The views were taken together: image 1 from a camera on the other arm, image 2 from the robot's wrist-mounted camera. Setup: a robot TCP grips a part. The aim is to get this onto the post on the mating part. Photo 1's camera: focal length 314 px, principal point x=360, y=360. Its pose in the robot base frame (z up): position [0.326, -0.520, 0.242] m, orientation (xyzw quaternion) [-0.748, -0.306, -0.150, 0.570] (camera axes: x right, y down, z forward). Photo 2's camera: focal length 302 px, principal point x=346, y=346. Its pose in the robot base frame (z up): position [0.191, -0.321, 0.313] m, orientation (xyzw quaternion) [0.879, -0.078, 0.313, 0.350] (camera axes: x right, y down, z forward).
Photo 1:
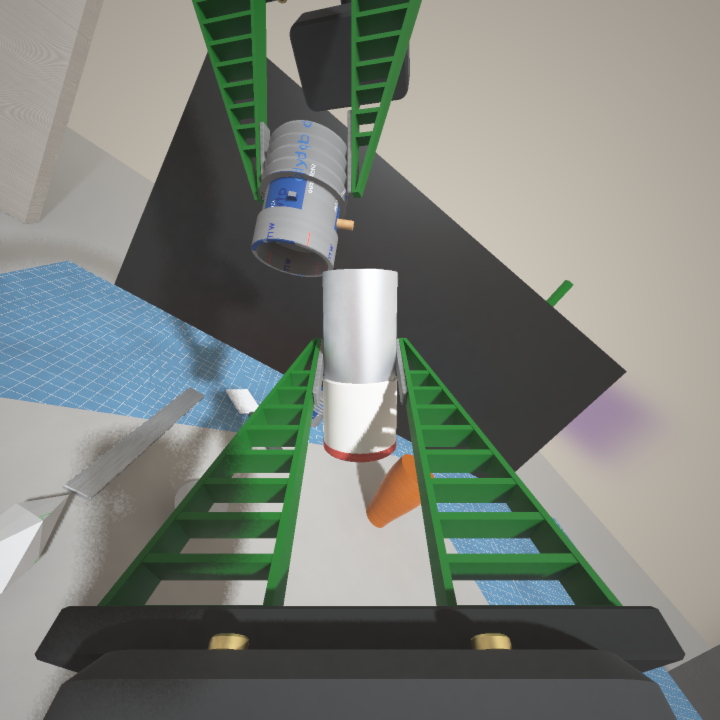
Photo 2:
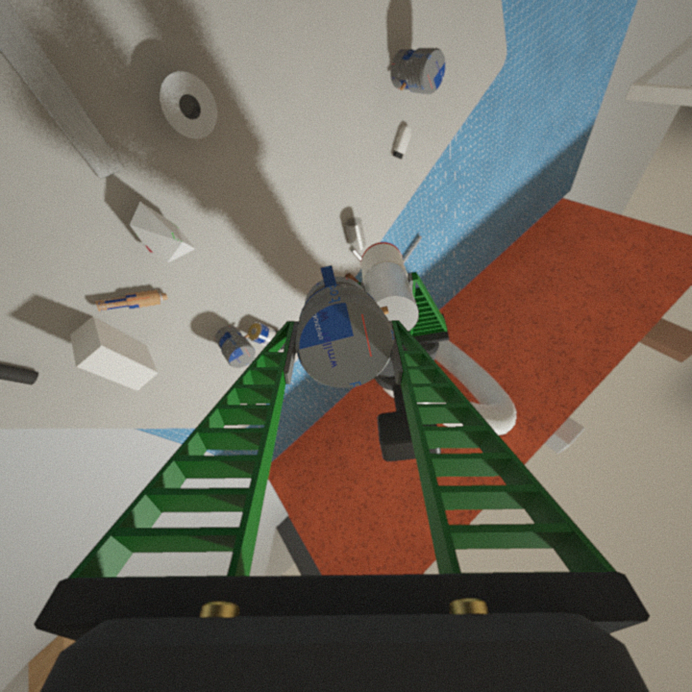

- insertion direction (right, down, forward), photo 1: [0.00, 0.99, 0.17]
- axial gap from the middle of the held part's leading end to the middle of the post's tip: 6.3 mm
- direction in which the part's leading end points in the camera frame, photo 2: [-0.10, -0.39, 0.91]
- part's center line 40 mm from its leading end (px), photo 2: x=344, y=340
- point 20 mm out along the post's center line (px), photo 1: x=359, y=211
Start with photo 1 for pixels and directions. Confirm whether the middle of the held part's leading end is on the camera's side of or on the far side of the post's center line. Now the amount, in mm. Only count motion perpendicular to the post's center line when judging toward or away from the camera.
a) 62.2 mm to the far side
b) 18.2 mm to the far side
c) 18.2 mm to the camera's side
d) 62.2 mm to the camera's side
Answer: b
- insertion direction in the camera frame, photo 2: [-0.01, -0.67, 0.74]
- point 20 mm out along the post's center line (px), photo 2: x=398, y=342
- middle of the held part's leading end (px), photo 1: x=293, y=260
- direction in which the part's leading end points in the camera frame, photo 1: [-0.15, 0.98, -0.13]
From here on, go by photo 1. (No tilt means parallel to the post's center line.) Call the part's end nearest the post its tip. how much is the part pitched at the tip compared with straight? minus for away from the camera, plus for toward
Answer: +16.2°
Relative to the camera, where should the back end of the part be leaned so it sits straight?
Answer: Toward the camera
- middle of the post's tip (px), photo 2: x=393, y=317
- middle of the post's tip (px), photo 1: x=359, y=273
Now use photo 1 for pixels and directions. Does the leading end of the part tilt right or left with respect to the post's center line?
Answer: left
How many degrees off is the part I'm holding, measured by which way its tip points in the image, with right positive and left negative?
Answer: -10.4°
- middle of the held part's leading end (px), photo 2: x=336, y=309
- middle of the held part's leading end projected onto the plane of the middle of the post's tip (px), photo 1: x=293, y=277
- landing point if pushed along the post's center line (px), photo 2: x=337, y=302
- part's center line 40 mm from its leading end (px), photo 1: x=310, y=168
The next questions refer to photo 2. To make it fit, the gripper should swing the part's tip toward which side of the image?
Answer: Right
